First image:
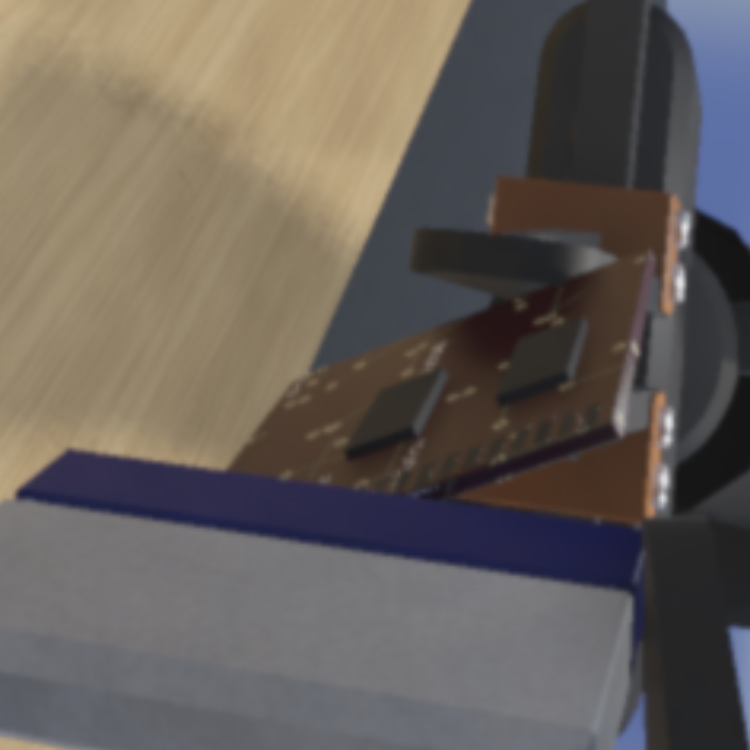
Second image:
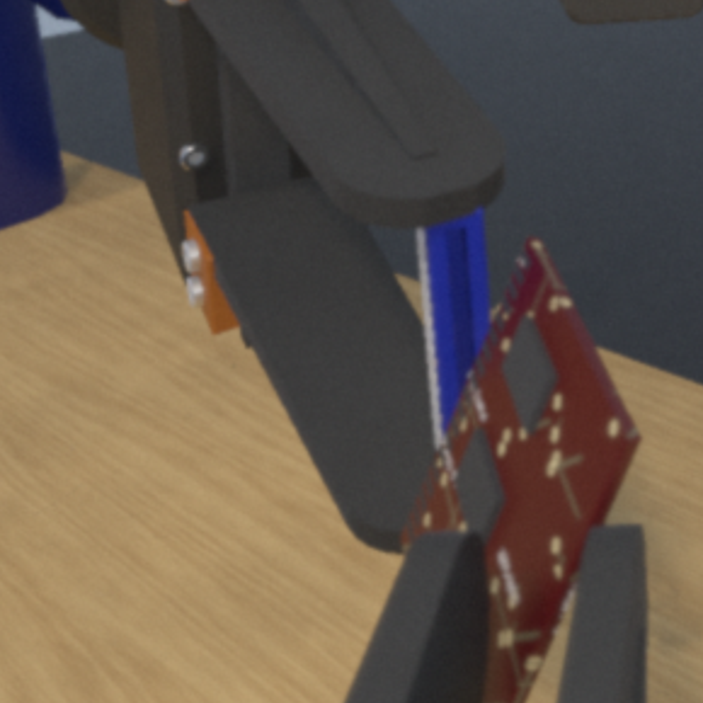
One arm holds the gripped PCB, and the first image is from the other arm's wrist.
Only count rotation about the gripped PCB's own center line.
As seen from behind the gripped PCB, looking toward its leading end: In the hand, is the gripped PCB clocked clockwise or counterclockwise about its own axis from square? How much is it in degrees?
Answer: 27° clockwise
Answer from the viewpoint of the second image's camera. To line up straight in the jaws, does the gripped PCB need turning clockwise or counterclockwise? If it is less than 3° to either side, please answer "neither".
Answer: counterclockwise
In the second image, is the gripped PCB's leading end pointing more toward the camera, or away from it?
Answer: away
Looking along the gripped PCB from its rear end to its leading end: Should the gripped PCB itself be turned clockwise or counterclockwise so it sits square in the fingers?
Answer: counterclockwise
